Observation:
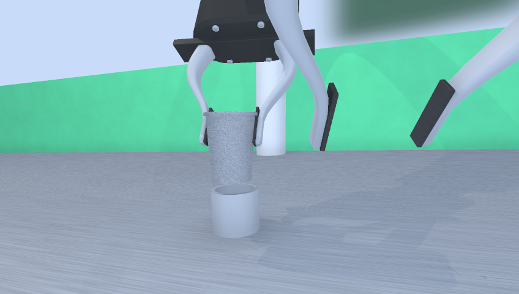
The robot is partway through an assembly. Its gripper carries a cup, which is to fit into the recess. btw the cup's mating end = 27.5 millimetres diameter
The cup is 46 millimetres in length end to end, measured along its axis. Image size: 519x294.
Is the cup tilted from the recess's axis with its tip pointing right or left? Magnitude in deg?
2 degrees left
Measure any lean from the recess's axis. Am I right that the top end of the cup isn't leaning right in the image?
No
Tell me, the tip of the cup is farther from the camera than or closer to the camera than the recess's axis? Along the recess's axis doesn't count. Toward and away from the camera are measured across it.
Closer
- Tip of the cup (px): (231, 179)
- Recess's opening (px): (234, 188)
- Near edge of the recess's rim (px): (235, 193)
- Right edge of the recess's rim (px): (254, 187)
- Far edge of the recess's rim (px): (234, 184)
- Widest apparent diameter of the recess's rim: 39 px
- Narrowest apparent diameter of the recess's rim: 9 px
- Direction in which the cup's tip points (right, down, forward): [0.00, 1.00, 0.10]
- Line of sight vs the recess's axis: 76 degrees
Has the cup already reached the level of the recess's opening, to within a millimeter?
No
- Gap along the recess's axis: 11 mm
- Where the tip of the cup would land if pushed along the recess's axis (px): (232, 194)
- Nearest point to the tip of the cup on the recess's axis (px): (234, 174)
